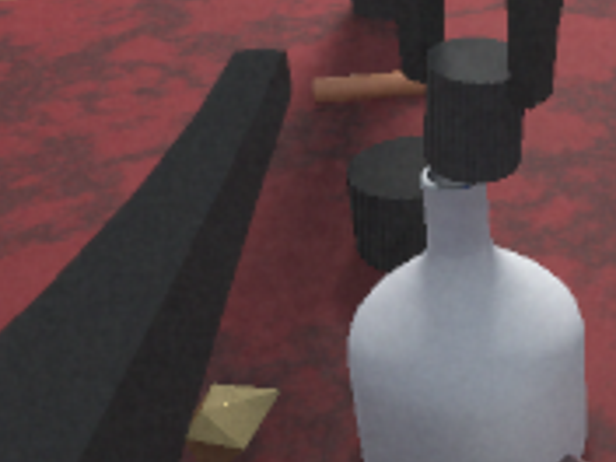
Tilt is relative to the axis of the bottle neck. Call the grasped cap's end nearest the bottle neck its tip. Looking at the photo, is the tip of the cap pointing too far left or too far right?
It's pointing too far left.

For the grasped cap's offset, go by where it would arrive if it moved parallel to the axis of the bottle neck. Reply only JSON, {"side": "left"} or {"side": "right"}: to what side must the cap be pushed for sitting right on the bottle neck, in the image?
{"side": "left"}

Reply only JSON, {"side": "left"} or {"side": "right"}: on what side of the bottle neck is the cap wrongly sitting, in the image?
{"side": "right"}

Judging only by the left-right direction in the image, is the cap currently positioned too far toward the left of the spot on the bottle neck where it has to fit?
No

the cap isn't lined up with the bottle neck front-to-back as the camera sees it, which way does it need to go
back, away from the camera

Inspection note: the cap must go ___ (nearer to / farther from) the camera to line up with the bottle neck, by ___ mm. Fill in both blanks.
Farther from, 3.2 mm

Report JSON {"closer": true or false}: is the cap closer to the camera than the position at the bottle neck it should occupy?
{"closer": true}

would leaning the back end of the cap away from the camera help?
yes

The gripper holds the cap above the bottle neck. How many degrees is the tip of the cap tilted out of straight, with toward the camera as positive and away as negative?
-4°
